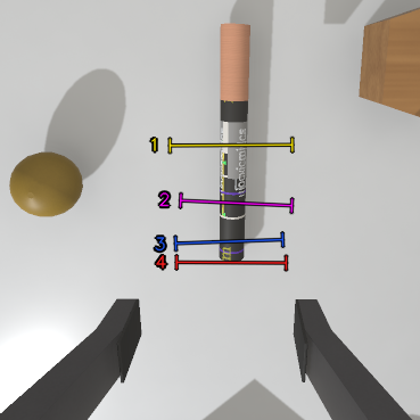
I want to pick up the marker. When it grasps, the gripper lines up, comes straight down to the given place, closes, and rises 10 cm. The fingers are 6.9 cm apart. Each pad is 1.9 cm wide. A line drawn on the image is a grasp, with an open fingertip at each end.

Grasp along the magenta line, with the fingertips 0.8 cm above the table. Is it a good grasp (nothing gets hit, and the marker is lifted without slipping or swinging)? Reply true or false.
true
